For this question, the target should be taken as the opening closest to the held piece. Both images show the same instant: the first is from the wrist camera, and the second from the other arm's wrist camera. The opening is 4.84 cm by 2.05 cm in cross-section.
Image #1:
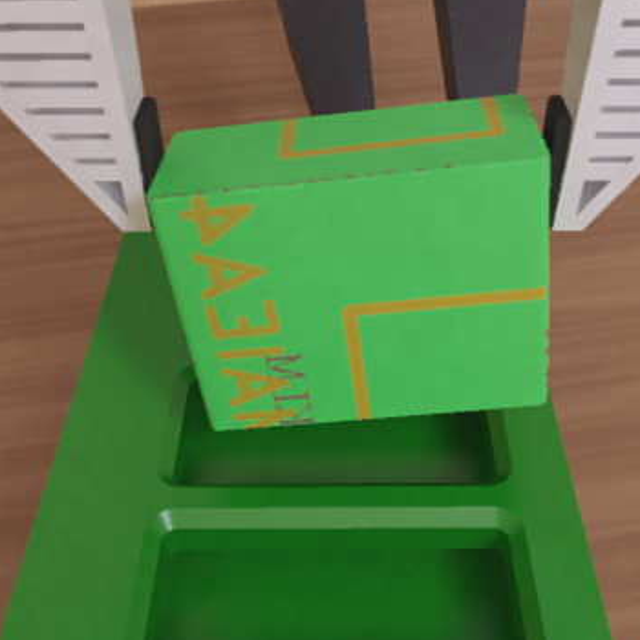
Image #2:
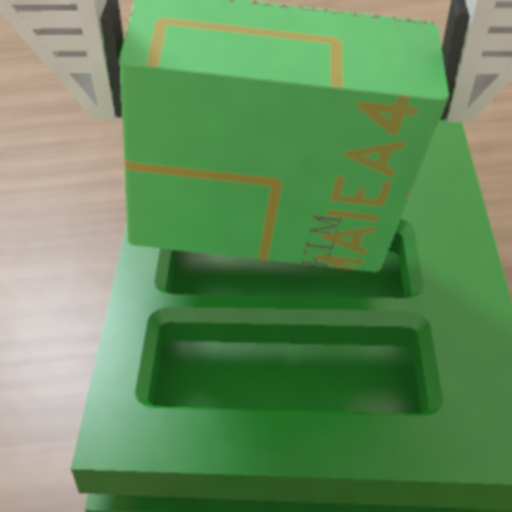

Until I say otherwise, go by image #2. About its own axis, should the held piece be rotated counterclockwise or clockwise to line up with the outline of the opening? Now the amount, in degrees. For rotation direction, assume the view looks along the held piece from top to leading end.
1° counterclockwise
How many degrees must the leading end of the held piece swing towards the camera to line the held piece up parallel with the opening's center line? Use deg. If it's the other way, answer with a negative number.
7
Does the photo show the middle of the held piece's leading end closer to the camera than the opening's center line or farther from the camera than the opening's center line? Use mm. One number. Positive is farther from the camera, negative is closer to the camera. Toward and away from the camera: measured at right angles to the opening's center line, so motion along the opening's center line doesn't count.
-1
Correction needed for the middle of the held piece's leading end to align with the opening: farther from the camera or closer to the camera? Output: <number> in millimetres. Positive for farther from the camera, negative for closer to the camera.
1
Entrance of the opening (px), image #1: (334, 420)
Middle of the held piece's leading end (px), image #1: (375, 372)
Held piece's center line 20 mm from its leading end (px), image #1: (360, 261)
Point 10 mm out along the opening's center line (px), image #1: (333, 376)
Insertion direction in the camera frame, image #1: [0.01, 0.77, 0.64]
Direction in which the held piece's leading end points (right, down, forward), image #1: [0.13, 0.83, 0.54]
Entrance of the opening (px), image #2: (287, 254)
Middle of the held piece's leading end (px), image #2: (256, 220)
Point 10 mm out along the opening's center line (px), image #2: (289, 214)
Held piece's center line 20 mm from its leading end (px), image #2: (270, 136)
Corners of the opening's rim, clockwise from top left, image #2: (173, 221), (403, 223), (414, 291), (163, 287)
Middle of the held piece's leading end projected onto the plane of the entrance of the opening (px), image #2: (256, 258)
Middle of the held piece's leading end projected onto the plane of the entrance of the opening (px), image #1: (374, 413)
